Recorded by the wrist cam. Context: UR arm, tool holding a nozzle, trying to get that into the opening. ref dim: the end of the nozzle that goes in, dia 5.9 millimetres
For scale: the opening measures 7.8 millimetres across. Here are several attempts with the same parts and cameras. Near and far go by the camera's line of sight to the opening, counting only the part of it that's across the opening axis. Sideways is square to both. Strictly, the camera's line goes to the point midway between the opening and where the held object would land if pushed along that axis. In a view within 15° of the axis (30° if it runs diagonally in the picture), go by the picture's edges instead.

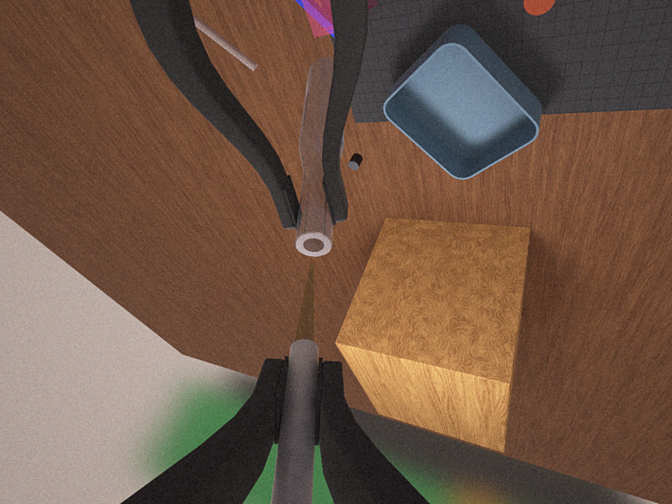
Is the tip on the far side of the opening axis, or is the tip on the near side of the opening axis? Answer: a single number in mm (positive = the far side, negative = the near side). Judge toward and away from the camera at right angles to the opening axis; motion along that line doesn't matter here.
-0.7

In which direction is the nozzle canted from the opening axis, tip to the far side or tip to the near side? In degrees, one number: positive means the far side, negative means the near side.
17
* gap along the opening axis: 9.5 mm

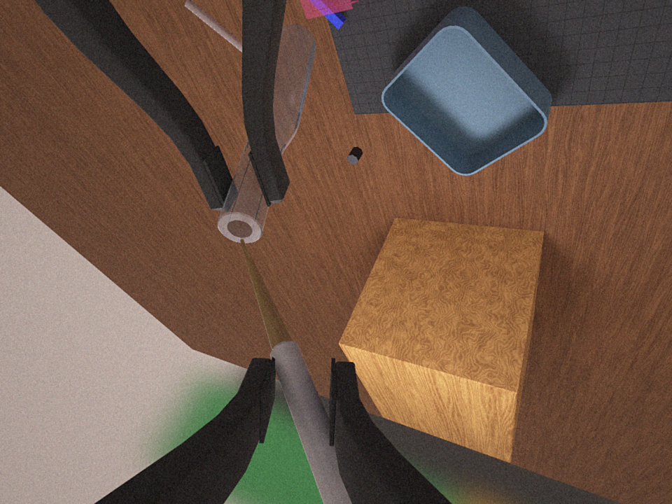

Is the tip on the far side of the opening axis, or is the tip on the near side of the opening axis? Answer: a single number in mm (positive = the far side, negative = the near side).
4.5

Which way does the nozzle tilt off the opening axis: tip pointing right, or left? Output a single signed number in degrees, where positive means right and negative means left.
-27
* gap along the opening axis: 0.4 mm

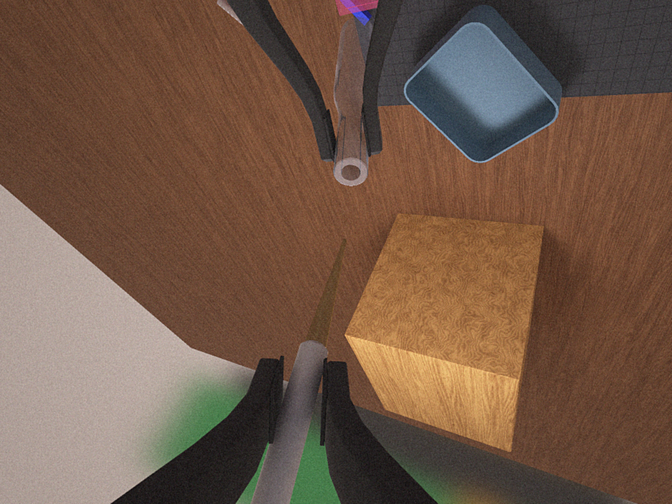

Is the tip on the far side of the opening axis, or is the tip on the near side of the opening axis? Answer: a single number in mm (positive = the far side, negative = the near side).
-2.6

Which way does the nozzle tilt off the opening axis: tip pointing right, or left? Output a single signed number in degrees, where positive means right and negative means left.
9

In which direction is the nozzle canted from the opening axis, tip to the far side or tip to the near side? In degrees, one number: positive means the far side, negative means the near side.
0
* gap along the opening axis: 38.1 mm

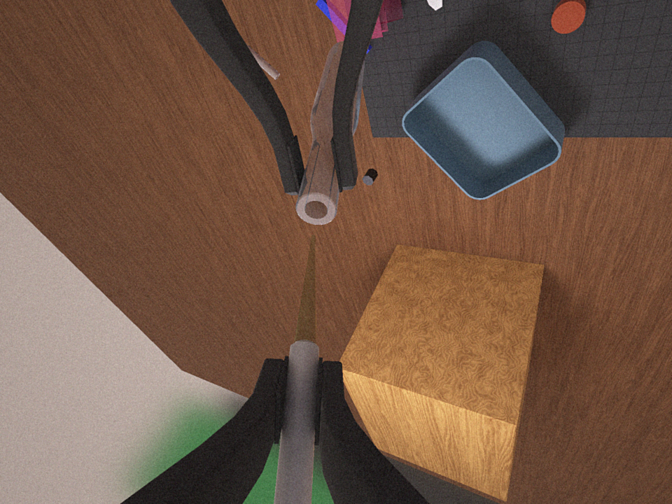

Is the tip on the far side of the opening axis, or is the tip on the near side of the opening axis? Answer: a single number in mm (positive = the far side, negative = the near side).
4.8

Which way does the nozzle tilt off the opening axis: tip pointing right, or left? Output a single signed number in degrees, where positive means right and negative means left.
-5

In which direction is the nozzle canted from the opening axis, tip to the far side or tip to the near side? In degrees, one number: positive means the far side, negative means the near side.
-3
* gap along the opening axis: 7.6 mm

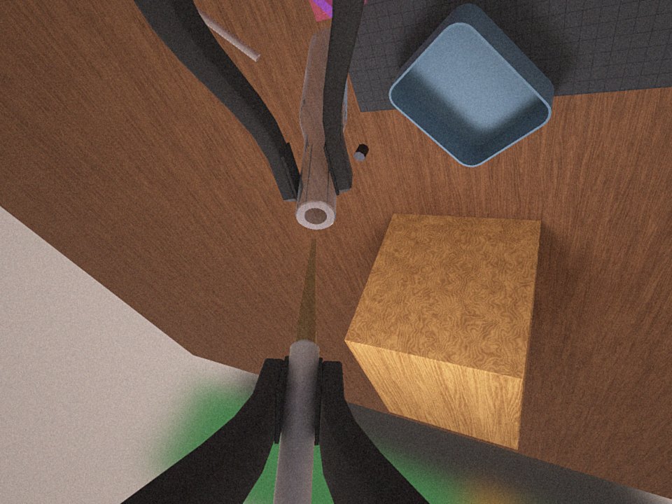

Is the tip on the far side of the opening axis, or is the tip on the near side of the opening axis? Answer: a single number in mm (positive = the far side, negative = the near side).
2.1

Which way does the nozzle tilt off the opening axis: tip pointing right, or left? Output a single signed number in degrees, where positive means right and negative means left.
0

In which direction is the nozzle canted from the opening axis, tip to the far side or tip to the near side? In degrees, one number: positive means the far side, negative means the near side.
2
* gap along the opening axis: 8.6 mm

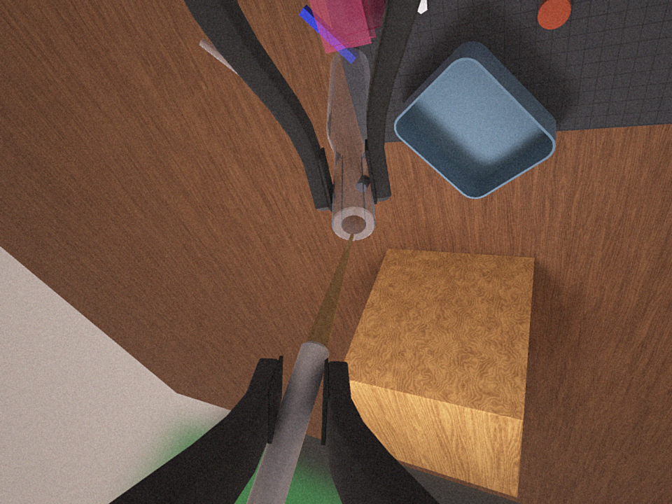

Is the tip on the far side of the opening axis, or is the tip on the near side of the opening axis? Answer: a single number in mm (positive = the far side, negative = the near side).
4.0

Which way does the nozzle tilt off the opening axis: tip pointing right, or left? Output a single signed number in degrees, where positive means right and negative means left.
15

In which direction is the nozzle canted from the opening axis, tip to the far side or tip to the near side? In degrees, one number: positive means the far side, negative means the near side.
-8
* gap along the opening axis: 0.3 mm

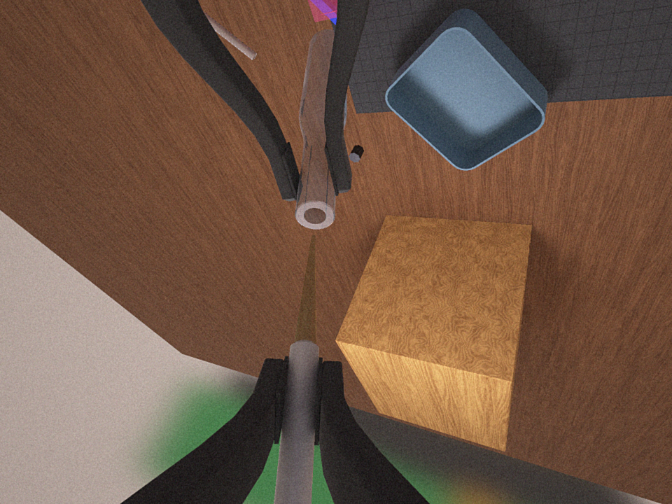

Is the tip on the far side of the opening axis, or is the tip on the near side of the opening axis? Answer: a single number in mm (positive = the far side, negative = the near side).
0.0

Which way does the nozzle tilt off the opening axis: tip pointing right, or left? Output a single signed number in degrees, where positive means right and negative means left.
0

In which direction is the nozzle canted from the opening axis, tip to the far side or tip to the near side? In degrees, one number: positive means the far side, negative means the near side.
0
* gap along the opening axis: 9.4 mm

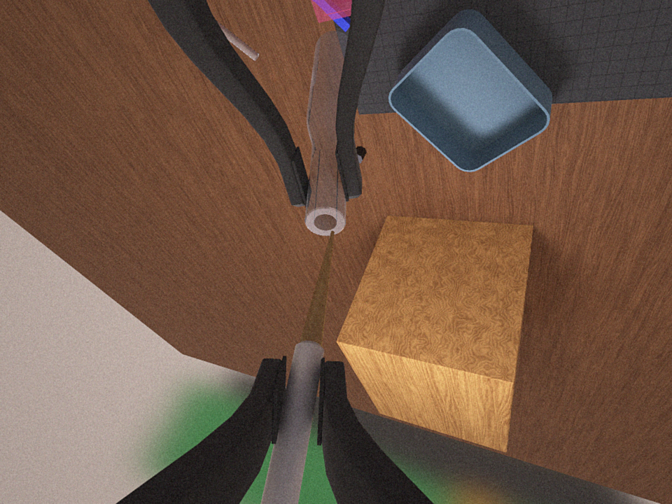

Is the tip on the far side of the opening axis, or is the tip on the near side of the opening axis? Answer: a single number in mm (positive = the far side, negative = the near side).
-2.5

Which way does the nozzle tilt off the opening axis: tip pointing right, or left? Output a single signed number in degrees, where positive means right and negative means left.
7

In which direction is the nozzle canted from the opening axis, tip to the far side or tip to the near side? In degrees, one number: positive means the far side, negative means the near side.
-4
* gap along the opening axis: 6.5 mm
